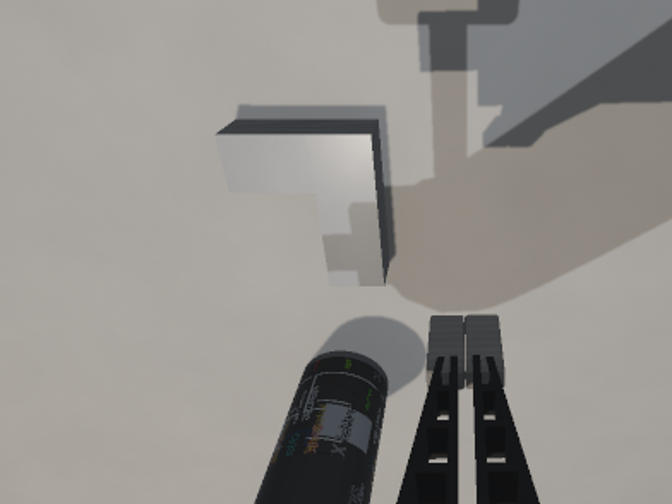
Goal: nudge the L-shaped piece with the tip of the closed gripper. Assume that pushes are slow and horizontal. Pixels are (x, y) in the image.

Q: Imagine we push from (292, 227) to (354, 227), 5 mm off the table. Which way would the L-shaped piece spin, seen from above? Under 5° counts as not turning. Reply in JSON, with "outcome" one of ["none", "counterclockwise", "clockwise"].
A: {"outcome": "counterclockwise"}
